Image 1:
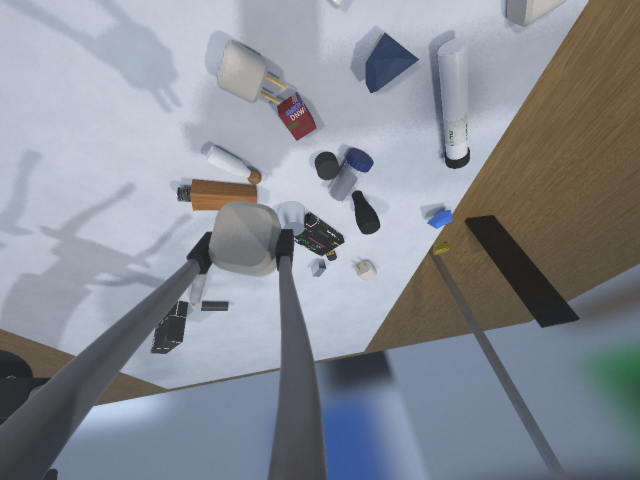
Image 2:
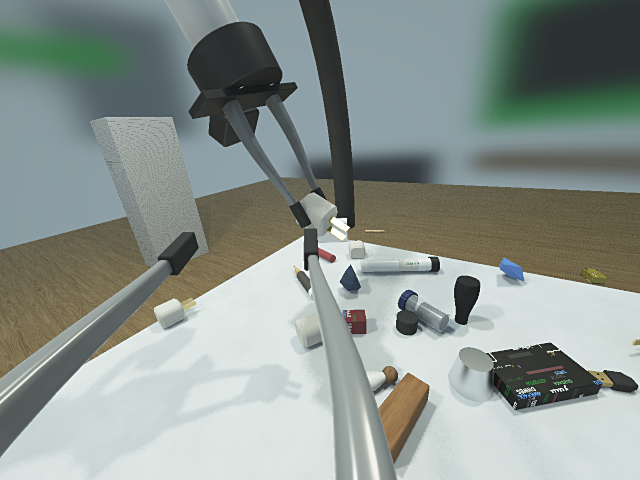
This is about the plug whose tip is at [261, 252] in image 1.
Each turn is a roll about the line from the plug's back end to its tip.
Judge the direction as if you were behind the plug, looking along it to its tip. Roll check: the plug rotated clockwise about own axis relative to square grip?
yes
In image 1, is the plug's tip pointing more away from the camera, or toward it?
away
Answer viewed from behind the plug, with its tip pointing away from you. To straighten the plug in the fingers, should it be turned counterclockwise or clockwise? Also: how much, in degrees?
10.5° counterclockwise
